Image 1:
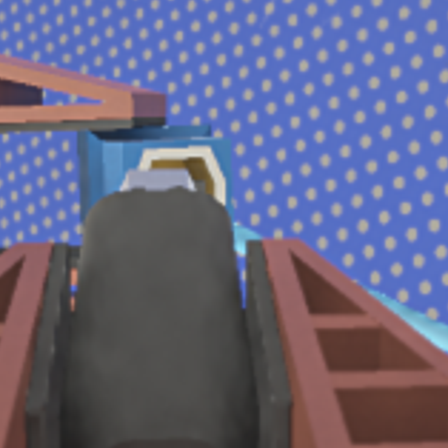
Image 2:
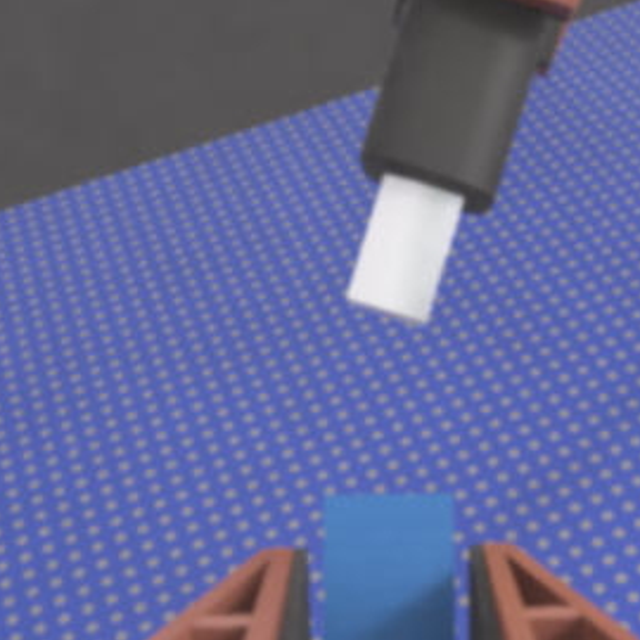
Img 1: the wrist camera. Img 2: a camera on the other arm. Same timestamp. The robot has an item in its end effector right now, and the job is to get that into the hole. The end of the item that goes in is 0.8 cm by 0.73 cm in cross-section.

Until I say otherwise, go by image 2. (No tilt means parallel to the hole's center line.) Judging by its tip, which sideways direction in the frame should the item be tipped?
Right

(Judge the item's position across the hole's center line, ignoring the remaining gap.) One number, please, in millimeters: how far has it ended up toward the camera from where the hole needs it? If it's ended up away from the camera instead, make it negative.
+6 mm

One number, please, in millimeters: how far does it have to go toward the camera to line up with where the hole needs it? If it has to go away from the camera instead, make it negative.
-6 mm

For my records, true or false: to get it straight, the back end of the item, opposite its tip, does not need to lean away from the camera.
False
